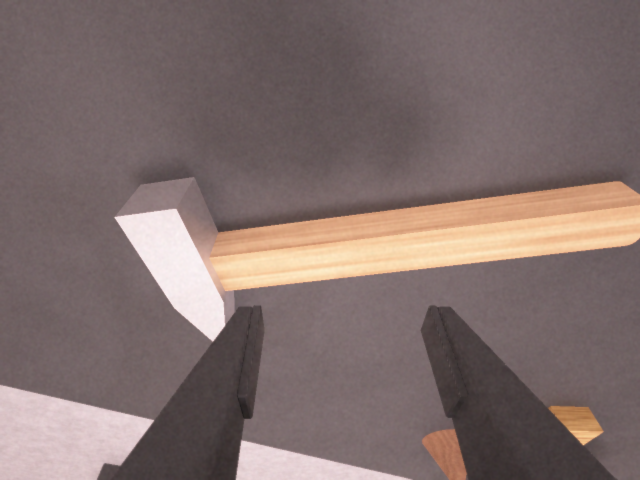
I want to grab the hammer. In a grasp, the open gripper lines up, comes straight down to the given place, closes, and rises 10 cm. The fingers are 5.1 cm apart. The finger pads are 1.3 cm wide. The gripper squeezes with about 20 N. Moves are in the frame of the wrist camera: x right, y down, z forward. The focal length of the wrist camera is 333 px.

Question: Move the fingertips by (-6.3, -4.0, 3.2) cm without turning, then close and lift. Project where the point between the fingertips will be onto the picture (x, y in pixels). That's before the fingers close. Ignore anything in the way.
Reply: (186, 203)

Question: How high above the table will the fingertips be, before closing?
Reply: 1.1 cm

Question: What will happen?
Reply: It's held firmly, and lifts cleanly.

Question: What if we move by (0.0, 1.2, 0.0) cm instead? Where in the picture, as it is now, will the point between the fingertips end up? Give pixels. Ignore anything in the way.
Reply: (343, 356)

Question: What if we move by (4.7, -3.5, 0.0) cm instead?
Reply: (493, 205)

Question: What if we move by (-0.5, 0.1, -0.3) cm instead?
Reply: (327, 321)

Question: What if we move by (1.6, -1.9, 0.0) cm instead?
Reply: (393, 256)

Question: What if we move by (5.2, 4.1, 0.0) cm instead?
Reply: (509, 446)

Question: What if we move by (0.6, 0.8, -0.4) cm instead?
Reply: (364, 347)

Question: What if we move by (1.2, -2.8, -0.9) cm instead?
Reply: (387, 226)
